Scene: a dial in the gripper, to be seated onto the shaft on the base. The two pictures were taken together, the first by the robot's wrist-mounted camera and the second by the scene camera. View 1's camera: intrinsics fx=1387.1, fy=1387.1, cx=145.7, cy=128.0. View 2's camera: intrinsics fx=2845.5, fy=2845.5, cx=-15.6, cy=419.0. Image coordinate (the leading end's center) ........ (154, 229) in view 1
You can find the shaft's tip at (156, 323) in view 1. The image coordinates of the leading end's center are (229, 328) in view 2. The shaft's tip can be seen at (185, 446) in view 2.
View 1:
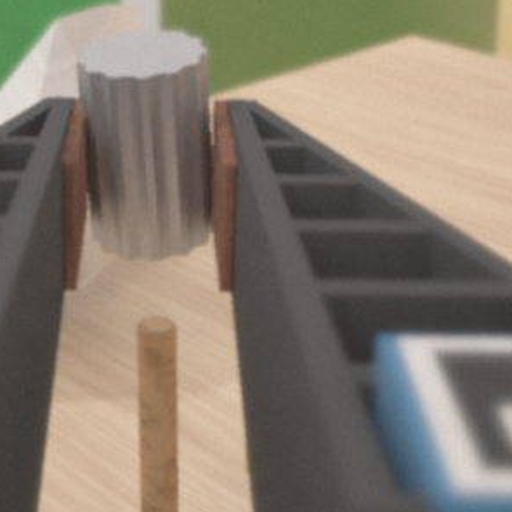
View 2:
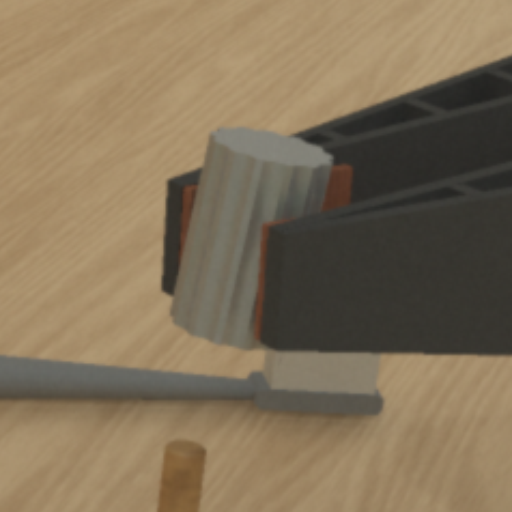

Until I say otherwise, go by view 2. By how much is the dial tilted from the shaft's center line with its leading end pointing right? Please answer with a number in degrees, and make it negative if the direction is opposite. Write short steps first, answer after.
Leading end at (229, 328)
20 mm back along its center line: (267, 168)
If it were straight, that would be at (250, 166)
The difference has a component of 17.1 px right
At about 8.63 px/mm, that's 17.1 / 8.63 = 2.0 mm
Its top leans asin(2.0 / 20) = 6° that way, so its leading end points left
Answer: -6
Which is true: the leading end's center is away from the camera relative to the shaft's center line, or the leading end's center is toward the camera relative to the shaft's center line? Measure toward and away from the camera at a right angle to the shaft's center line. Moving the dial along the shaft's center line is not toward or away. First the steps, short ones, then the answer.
View 2: leading end at (229, 328), shaft at (185, 446)
View 1: leading end at (154, 229), shaft at (156, 323)
Let g be the gap along the axis, d the offset away from view 2's camera, and s the offset to the right in view 2
s ≈ 3.4 mm
In view 2 it looks 14.6 mm out along the axis: 0.93 g + 0.36 d = 14.6
In view 1 it looks -0.1 mm across the axis (right is positive): 0.8 d - 0.6 s = -0.1
Solving: g = 14.8 mm, d = 2.4 mm
Answer: away
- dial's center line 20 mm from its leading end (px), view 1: (142, 74)
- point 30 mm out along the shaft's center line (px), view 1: (152, 95)
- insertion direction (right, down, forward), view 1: [0.02, 0.94, 0.34]
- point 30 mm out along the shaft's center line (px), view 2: (215, 206)
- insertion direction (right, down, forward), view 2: [-0.09, 0.93, 0.35]
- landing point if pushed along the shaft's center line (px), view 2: (215, 442)
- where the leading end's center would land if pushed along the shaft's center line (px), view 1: (156, 340)
